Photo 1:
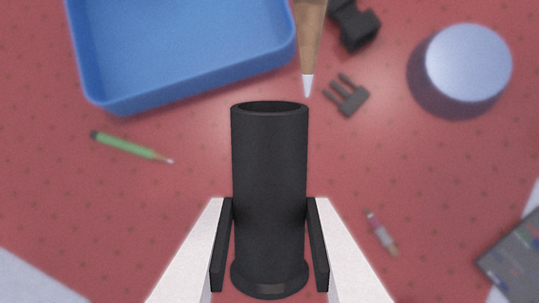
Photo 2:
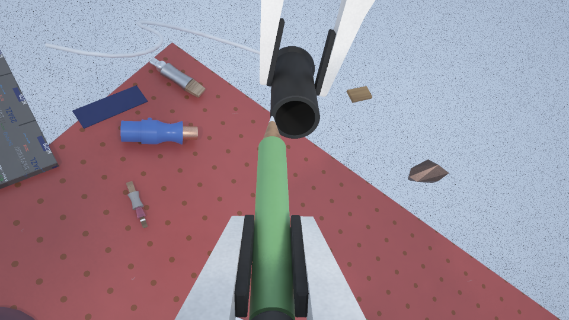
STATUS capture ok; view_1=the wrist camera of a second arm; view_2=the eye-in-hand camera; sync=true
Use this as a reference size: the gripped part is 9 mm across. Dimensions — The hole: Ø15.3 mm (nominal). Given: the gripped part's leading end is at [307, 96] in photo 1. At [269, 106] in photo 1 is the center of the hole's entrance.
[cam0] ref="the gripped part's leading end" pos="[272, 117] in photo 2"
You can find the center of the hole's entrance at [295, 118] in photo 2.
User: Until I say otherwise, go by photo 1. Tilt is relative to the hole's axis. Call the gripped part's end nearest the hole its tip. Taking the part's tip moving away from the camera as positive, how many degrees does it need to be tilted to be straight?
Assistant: -3°

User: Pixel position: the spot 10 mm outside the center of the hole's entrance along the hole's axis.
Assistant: [269, 63]

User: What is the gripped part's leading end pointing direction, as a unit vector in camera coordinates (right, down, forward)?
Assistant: [0.00, 0.94, 0.34]

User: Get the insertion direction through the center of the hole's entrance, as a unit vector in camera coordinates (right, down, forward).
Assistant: [0.00, 0.96, 0.29]

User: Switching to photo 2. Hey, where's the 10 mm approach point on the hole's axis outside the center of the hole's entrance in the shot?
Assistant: [296, 132]

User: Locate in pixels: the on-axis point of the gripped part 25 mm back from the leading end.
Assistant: [272, 153]

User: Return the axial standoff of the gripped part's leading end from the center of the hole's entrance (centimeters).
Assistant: 0.2

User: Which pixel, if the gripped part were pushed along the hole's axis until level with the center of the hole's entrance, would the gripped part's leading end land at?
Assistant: [272, 114]

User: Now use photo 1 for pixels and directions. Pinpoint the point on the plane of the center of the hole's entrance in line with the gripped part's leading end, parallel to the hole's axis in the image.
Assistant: [306, 106]

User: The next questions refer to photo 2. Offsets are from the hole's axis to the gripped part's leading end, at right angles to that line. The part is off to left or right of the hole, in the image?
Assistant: Left

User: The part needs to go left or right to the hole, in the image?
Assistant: Right
